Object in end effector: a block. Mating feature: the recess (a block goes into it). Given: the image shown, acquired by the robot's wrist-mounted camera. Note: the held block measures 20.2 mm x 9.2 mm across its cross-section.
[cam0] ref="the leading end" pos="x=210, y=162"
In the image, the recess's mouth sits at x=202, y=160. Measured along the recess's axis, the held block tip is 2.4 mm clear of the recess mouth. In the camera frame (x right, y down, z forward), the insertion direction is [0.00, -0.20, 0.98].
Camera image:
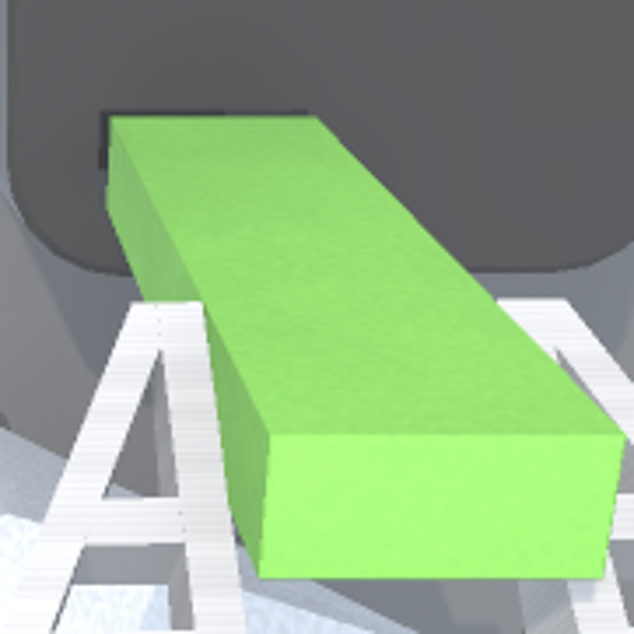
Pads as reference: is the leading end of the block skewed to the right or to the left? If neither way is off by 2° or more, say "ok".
ok
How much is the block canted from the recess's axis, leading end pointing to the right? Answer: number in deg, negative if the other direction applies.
1
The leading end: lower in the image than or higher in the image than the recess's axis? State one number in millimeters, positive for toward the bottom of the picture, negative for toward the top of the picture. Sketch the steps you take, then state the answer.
Leading end at x=210, y=162, recess at x=202, y=160
Gap along the axis ≈ 2.4 mm
Pushed straight in, it lands at x=205, y=160
Its miss has a component of 0.7 px toward the bottom of the picture
Scale that way ≈ 9.92 px/mm
Offset = 0.7 / 9.92 = 0.1 mm
So: 0.1
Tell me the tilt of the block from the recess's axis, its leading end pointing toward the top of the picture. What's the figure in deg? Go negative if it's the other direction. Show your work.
Leading end at x=210, y=162
50 mm back along its center line: x=325, y=337
If it were straight, that would be at x=344, y=229
The difference has a component of 110.2 px toward the bottom of the picture
At about 13.65 px/mm, that's 110.2 / 13.65 = 8.1 mm
Its back end leans asin(8.1 / 50) = 9° that way, so its leading end points toward the top of the picture
So: 9
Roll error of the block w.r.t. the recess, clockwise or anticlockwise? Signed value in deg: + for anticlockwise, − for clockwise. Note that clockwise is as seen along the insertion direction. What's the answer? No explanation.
0
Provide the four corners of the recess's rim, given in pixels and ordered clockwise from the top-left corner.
x=99, y=111, x=308, y=109, x=304, y=208, x=97, y=210
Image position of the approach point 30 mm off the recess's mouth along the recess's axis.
x=269, y=193
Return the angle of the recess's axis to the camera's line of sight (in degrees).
12
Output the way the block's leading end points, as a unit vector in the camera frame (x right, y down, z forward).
[0.01, -0.35, 0.93]
